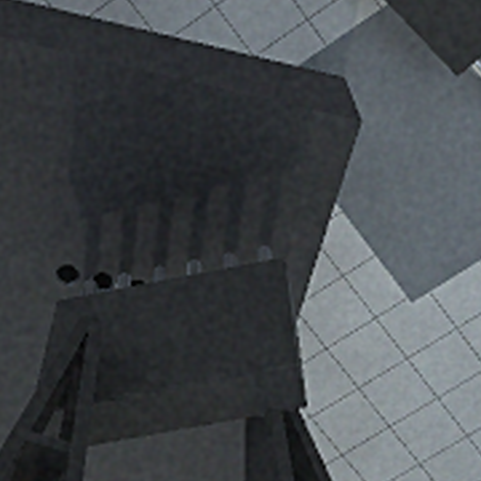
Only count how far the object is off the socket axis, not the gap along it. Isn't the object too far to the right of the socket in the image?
Yes

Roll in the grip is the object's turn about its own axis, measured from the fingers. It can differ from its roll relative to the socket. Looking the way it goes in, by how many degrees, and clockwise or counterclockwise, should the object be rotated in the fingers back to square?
It should be rotated 31° clockwise back to square.

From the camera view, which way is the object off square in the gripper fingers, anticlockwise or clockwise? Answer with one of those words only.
anticlockwise

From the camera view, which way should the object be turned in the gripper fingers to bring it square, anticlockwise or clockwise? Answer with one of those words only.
clockwise

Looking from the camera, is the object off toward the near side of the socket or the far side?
Near side

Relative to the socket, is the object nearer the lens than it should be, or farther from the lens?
Nearer

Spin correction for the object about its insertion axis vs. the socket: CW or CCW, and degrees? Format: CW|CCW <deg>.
CW 27

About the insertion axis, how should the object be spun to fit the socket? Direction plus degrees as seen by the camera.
CW 27°

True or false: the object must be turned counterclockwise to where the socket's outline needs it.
False

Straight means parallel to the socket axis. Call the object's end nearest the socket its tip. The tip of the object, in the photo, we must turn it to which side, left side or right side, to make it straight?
left

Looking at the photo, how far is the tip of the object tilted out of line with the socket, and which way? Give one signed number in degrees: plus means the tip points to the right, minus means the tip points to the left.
2°

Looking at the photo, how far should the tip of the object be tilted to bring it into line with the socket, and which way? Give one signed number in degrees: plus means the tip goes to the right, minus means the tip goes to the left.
-2°
